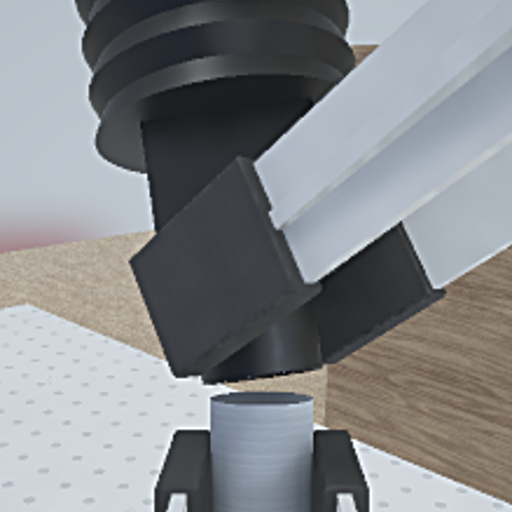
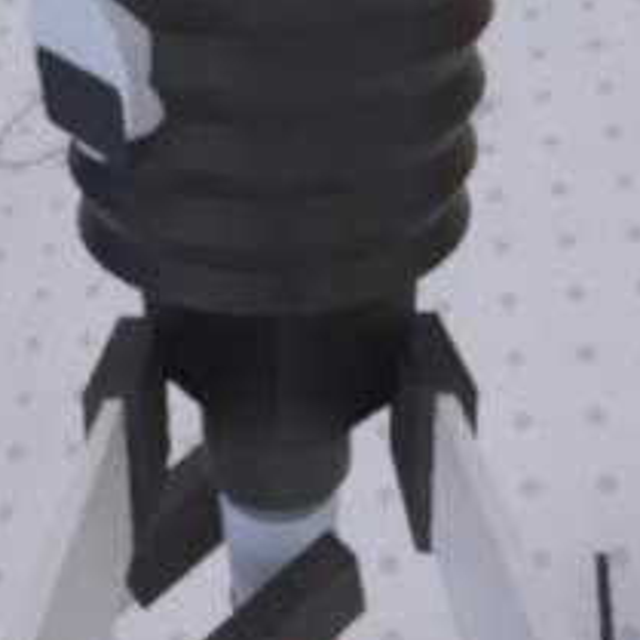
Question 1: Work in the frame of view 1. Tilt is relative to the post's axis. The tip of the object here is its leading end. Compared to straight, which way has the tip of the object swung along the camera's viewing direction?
Toward the camera
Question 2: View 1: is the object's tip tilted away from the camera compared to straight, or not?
no
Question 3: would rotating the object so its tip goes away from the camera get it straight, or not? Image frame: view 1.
yes
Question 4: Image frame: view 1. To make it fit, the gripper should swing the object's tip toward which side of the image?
Left
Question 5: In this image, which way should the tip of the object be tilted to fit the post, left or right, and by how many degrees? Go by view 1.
Left, 8 degrees
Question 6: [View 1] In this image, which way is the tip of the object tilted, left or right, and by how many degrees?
Right, 8 degrees
